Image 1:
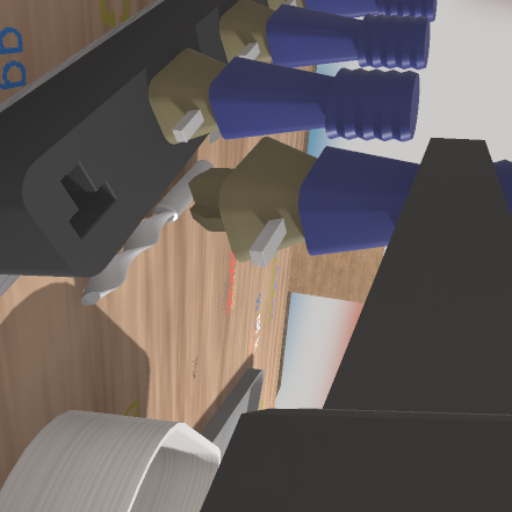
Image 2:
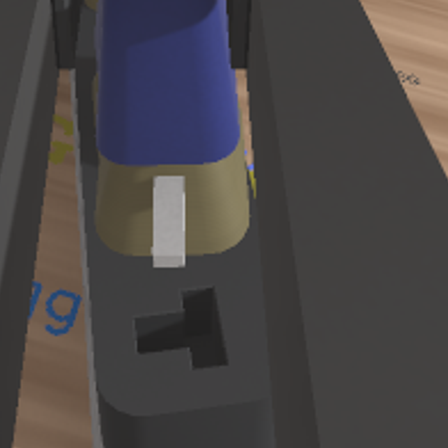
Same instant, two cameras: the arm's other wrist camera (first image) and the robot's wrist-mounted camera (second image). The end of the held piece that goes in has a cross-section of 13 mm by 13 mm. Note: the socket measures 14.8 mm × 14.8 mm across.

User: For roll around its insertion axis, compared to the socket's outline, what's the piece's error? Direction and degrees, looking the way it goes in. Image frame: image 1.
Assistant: Clockwise 8°
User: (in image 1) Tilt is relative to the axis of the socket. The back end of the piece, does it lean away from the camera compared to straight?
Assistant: No
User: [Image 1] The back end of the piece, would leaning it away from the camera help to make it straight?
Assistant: Yes
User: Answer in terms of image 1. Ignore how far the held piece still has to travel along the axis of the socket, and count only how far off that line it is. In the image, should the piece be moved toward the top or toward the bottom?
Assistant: Bottom
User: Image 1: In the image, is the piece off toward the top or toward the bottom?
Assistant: Top
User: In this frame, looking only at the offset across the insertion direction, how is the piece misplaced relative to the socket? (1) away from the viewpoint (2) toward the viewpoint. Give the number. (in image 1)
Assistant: 1
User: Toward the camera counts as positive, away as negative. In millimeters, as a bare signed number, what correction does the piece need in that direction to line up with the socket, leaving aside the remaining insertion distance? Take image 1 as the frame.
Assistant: 2.0
